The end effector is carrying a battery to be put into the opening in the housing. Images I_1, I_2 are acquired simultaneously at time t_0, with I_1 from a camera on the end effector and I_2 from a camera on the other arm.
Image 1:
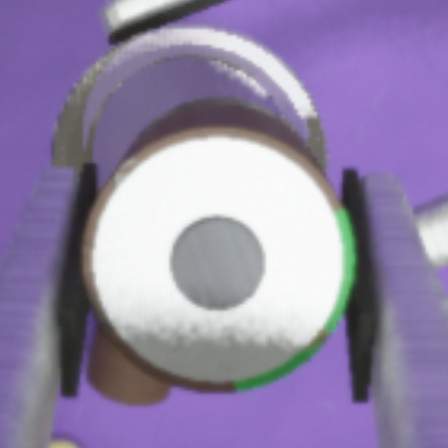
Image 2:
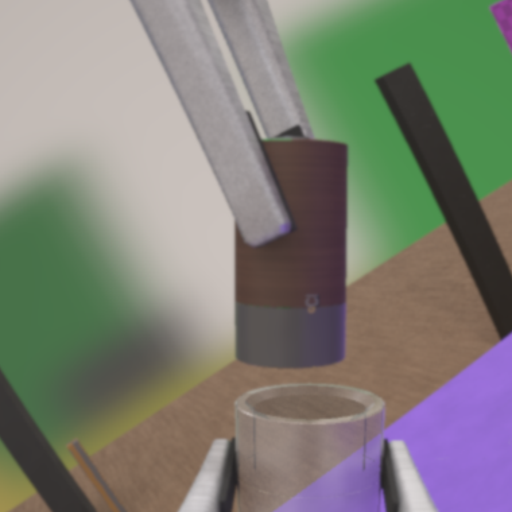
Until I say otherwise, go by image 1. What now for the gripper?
Shift the battery 4.0 mm left and 3.6 mm up in the image. Then guide it straight in.
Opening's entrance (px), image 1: (188, 164)
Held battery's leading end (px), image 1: (219, 201)
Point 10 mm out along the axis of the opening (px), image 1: (187, 171)
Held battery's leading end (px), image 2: (290, 357)
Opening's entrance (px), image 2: (310, 400)
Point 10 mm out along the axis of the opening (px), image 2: (310, 360)
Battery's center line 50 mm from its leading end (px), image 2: (291, 143)
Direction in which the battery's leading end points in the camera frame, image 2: [-0.01, 0.98, 0.19]
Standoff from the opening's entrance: 11.2 mm
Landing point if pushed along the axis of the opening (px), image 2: (290, 403)
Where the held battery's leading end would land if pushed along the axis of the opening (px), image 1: (219, 191)
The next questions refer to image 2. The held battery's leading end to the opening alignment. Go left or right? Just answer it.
Right
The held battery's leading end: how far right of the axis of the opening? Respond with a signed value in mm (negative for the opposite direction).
-4.8
